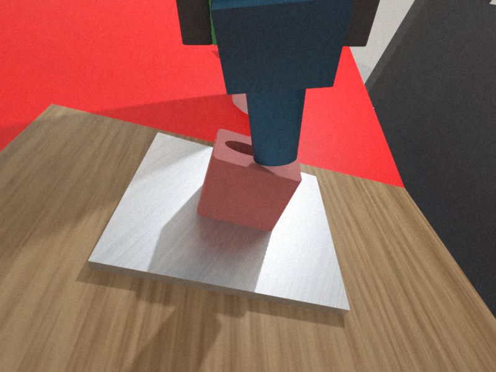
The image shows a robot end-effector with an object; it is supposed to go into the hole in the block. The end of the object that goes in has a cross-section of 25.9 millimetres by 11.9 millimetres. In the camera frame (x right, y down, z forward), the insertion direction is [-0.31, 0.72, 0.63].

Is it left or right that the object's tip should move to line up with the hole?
Left

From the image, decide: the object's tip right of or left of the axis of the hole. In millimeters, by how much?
Right, 19.6 mm

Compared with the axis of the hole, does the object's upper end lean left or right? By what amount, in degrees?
Left, 15.1°

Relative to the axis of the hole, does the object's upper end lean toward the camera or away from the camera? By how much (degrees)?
Toward, 27.1°

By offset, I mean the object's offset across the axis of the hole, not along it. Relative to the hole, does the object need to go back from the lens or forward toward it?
Back from the lens, 7.1 mm.

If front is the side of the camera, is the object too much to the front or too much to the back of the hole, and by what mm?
Too much to the front, 7.1 mm.

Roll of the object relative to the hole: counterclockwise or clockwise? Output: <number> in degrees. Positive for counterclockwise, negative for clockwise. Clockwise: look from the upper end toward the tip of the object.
+5.0

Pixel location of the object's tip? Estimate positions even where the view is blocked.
(275, 159)

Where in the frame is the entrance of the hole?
(245, 148)

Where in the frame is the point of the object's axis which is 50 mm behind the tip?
(275, 96)

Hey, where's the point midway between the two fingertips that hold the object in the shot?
(273, 36)

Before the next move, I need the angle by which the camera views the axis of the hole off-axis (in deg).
58.2°

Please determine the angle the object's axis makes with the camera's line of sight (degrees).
33.1°

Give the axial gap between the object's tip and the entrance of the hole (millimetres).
5.9 mm

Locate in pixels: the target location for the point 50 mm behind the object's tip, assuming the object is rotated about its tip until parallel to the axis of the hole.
(313, 78)

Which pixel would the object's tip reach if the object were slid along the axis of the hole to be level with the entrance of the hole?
(271, 166)

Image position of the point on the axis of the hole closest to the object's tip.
(247, 140)

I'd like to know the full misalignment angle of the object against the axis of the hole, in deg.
30.8°
